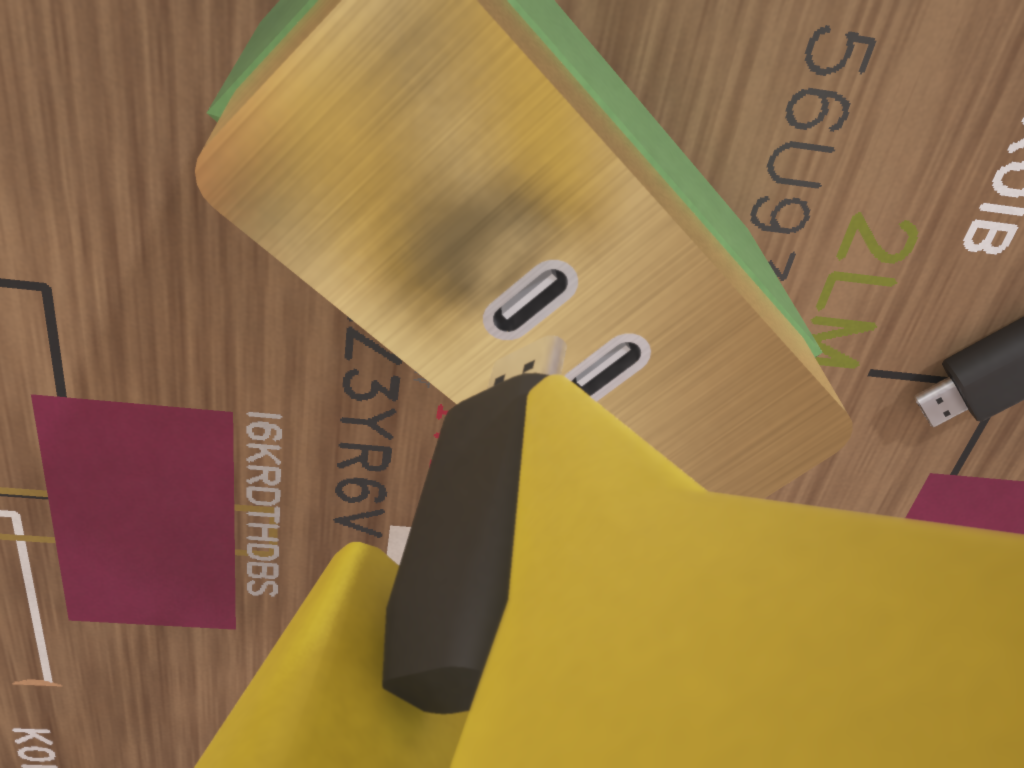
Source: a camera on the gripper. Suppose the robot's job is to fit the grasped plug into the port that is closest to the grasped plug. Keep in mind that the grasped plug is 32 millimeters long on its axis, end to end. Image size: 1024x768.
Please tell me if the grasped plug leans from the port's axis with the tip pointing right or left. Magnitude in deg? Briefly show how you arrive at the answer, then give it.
Tip at (529, 354)
30 mm back along its center line: (454, 661)
If it were straight, that would be at (565, 609)
The difference has a component of 122.6 px left
At about 14.57 px/mm, that's 122.6 / 14.57 = 8.4 mm
Its rear end leans asin(8.4 / 30) = 16° that way, so its tip points right
Final answer: Right, 16°
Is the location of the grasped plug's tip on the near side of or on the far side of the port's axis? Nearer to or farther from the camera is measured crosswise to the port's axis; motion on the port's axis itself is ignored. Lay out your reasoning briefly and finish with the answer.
Tip at (529, 354), port at (530, 301)
Gap along the axis ≈ 8.1 mm
Pushed straight in, it lands at (523, 308)
Its miss has a component of 6.9 px to the far side
Scale that way ≈ 8.69 px/mm
Offset = 6.9 / 8.69 = 0.8 mm
Final answer: Far side
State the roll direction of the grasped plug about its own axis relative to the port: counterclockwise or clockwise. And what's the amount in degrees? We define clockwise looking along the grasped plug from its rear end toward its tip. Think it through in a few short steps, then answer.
Across its tip, its midline runs from (520, 346) to (538, 362)
Matched to the port, that would run from (520, 346) to (538, 362)
So it's rolled about 0°
Final answer: 0°
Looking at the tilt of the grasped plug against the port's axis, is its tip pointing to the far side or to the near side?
Near side
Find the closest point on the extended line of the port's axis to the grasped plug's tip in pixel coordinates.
(537, 346)
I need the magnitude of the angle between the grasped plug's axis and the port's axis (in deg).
20°
